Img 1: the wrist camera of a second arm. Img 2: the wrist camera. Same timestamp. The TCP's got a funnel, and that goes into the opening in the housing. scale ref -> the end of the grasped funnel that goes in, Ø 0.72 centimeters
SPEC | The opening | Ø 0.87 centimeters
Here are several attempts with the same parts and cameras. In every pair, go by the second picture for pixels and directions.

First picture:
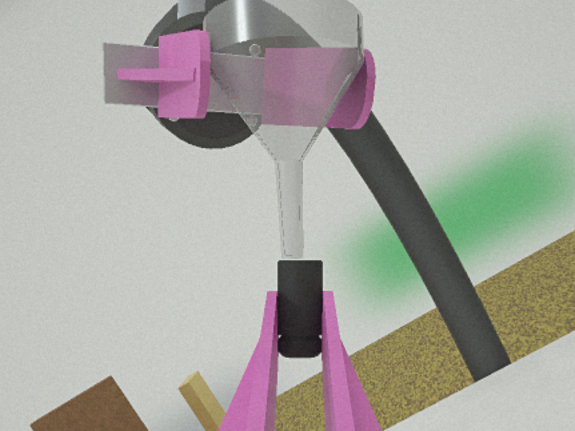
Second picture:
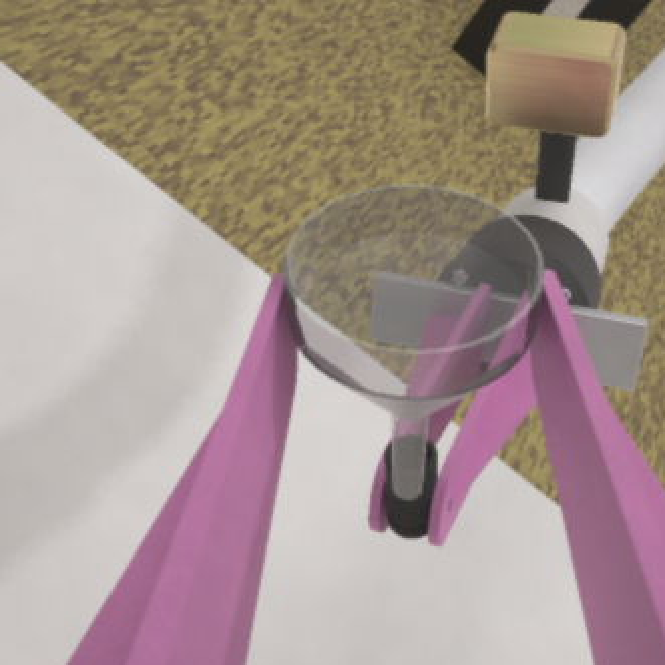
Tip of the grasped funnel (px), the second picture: (407,488)
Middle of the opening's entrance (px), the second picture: (410,453)
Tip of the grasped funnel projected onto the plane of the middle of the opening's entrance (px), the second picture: (407,489)
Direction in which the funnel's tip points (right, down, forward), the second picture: [-0.03, 0.72, 0.69]

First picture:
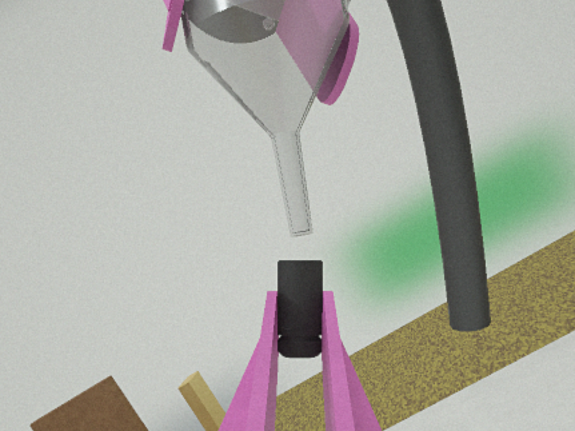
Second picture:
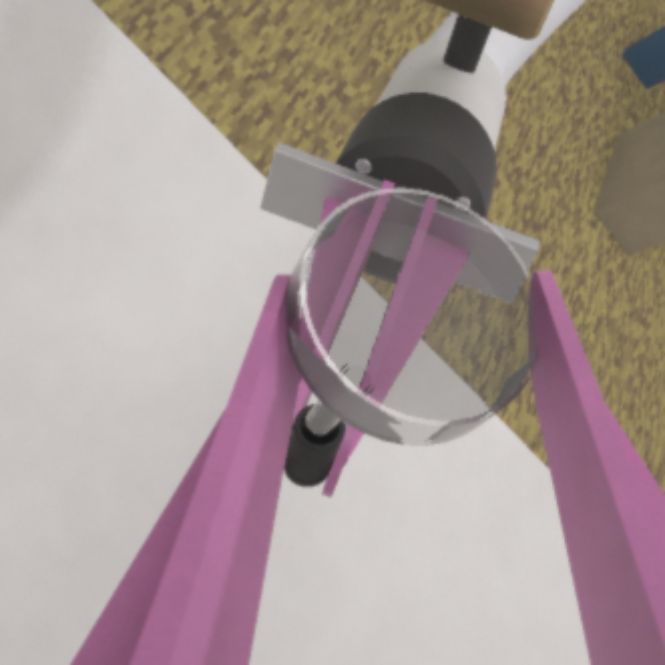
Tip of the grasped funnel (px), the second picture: (319,421)
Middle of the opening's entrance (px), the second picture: (320,426)
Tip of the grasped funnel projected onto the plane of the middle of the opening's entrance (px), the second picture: (315,433)
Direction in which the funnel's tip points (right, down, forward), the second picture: [-0.37, 0.40, 0.84]

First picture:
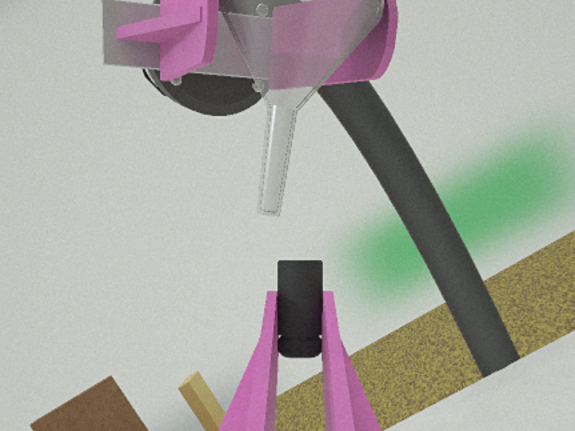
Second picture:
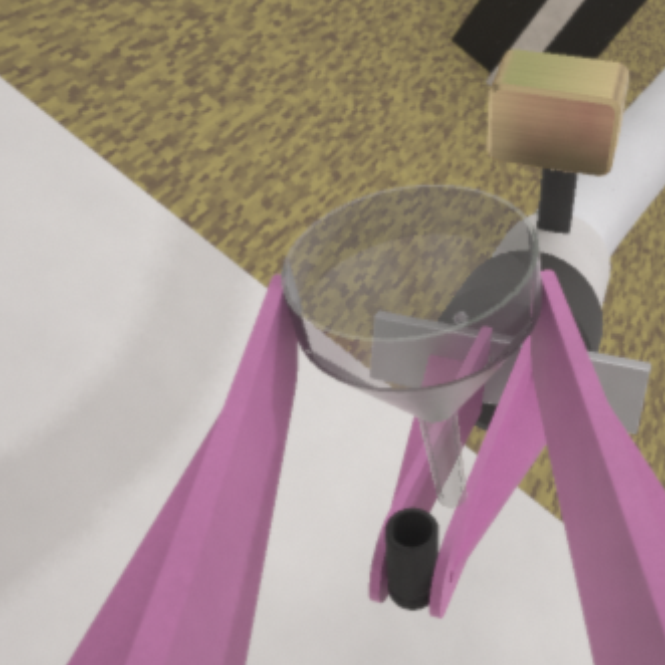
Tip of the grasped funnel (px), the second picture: (452,496)
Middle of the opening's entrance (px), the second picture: (411,529)
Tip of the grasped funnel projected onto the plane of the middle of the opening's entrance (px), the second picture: (451,528)
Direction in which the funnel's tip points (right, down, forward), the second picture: [0.14, 0.75, 0.65]
